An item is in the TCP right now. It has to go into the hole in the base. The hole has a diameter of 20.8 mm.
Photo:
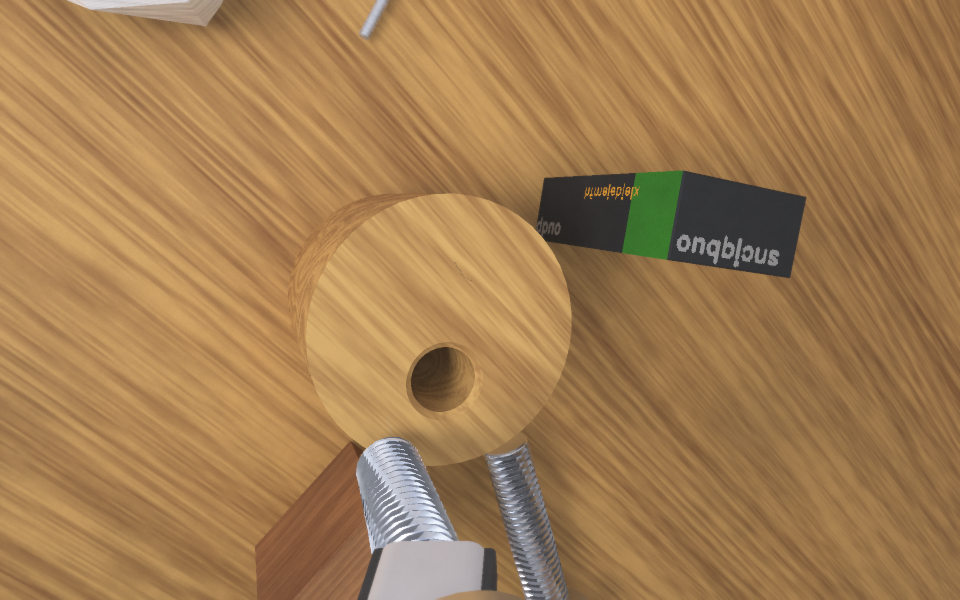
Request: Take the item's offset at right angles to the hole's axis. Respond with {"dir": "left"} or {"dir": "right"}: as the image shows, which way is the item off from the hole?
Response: {"dir": "left"}
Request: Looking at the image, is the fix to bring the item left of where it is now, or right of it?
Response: The fix is to bring it right.
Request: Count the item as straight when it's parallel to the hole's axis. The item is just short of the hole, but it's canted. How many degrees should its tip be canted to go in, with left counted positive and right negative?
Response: +5°
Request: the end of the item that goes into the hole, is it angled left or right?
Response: right
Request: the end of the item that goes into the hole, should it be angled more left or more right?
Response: left
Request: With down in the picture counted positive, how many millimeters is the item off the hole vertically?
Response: 23.9 mm
